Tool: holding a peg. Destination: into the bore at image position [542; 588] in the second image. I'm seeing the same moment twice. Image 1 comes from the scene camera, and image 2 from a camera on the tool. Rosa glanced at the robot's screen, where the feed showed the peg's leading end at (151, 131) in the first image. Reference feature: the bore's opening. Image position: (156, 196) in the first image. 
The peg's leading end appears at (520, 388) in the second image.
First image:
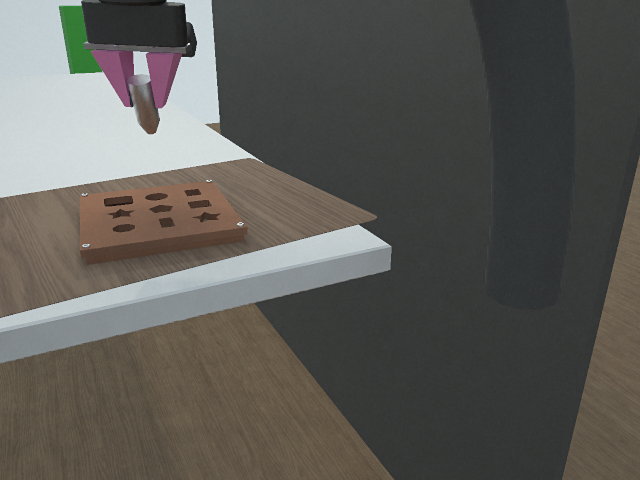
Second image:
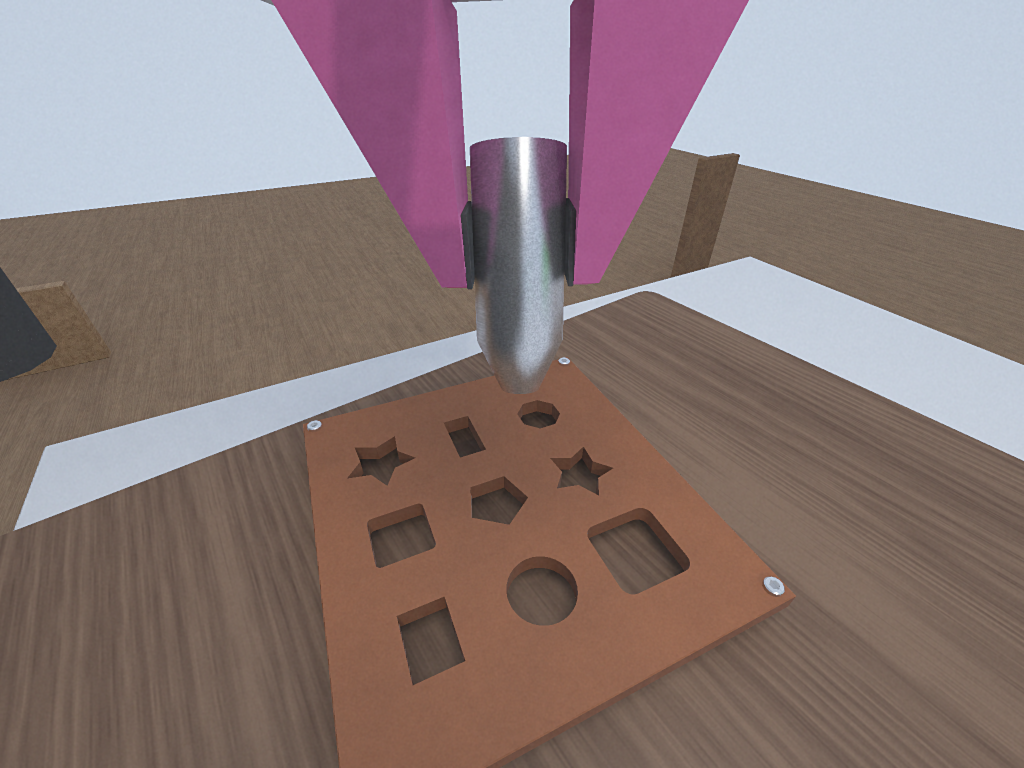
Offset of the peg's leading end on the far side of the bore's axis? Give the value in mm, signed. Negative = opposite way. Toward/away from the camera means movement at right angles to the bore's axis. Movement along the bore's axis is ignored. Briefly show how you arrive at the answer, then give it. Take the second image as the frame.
The second image: lower end at (520, 388), bore at (542, 588)
The first image: lower end at (151, 131), bore at (156, 196)
Let g be the gap along the axis, d the offset away from the second image's camera, and s the offset to the right in the second image
s ≈ -9.8 mm
In the second image it looks 49.7 mm out along the axis: 0.47 g + 0.88 d + 0.05 s = 49.7
In the first image it looks 68.0 mm out along the axis: 0.95 g - 0.29 d + 0.12 s = 68.0
Solving: g = 77.6 mm, d = 15.6 mm
=> 15.6
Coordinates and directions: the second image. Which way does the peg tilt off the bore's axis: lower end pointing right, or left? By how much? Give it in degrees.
2 degrees right
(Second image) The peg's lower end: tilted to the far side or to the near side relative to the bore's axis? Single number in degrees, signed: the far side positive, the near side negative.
-20
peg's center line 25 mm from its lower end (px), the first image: (146, 110)
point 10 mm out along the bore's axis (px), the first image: (155, 188)
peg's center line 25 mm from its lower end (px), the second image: (519, 296)
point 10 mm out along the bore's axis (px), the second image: (543, 573)
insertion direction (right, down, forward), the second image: [0.00, 0.79, 0.62]
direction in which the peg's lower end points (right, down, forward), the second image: [0.01, 0.95, 0.31]
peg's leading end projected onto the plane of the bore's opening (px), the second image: (517, 547)
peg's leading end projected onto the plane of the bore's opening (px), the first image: (159, 201)
